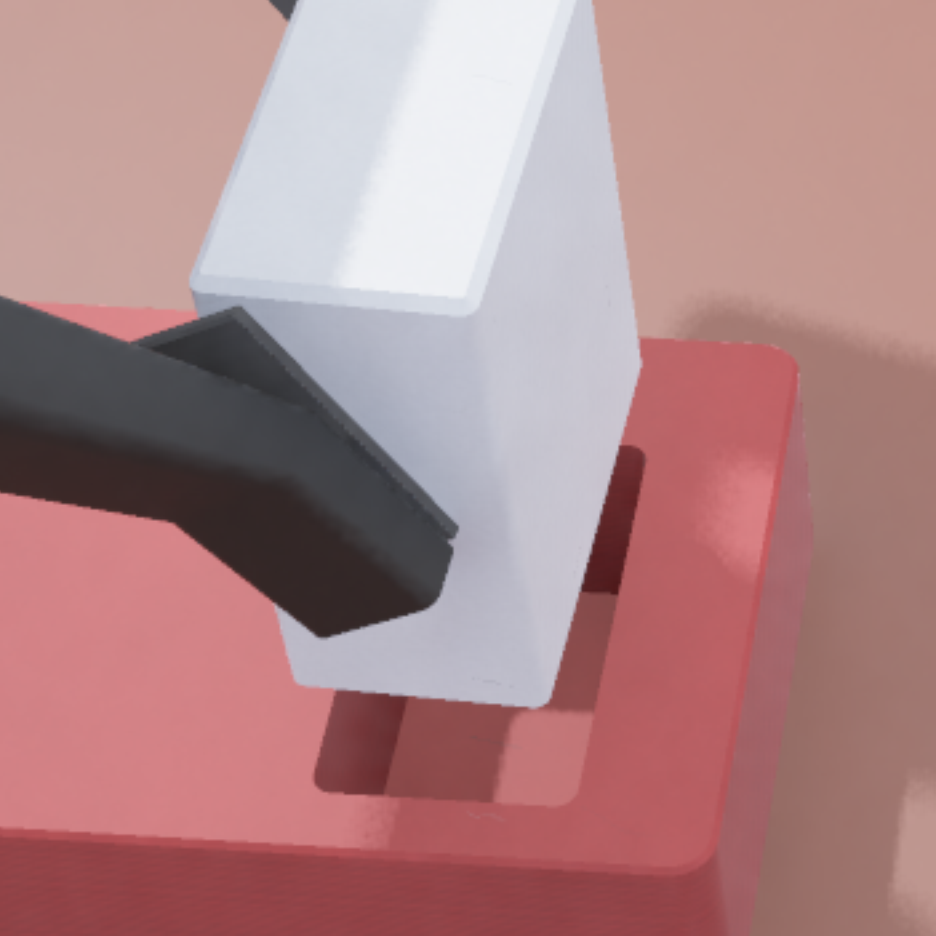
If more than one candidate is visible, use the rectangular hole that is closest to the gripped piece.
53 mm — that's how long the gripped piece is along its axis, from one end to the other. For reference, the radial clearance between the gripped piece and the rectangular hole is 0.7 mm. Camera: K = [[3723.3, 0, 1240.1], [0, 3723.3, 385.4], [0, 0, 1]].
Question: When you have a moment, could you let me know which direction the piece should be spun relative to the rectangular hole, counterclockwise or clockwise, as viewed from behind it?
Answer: Counterclockwise

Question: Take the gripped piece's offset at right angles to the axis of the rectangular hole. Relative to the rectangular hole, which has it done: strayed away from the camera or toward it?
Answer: toward

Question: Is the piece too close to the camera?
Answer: Yes.

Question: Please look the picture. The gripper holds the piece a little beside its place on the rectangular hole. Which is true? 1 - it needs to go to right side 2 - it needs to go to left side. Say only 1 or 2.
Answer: 2
